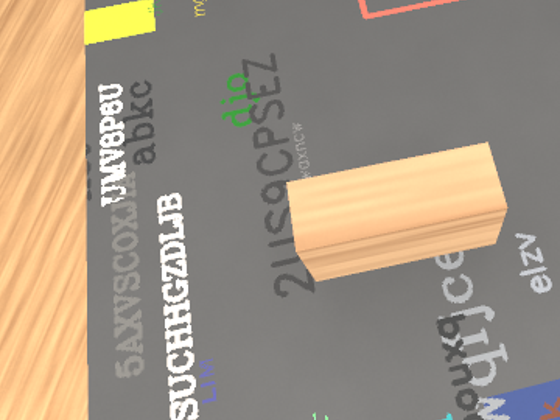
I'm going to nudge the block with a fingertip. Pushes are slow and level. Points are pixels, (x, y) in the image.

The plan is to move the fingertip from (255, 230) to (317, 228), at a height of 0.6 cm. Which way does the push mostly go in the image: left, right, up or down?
right

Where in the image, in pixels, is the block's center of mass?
(398, 215)

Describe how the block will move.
It slides along with almost no turn.
